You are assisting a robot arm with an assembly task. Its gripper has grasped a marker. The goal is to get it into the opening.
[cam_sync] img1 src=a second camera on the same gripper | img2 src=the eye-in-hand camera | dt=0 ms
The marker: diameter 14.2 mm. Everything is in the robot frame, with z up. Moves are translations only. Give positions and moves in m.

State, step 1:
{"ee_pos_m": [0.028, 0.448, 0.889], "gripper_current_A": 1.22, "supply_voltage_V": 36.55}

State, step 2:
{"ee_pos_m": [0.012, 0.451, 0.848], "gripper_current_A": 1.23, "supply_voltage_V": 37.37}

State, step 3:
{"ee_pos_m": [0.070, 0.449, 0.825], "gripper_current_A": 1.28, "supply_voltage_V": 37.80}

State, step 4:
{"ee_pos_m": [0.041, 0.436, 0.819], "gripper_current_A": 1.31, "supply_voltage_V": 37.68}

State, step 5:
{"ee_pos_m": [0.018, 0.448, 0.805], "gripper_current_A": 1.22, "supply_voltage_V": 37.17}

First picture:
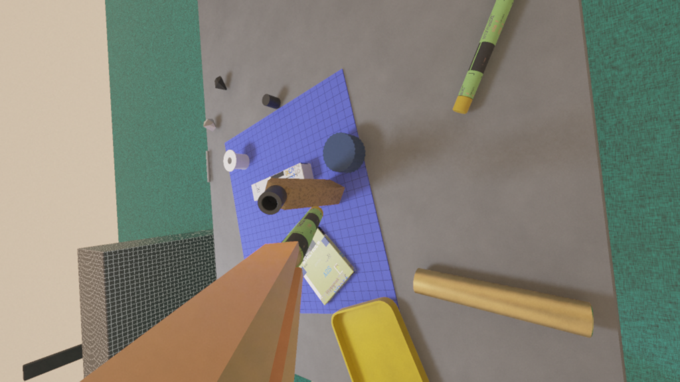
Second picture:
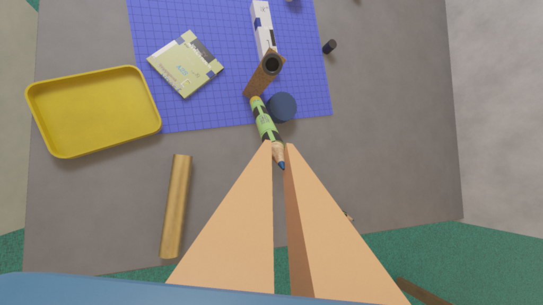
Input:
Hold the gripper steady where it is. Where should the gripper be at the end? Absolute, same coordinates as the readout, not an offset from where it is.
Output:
[0.018, 0.448, 0.805]
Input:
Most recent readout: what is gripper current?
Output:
1.22 A
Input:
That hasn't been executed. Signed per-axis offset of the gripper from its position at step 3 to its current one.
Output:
[-0.052, -0.001, -0.020]
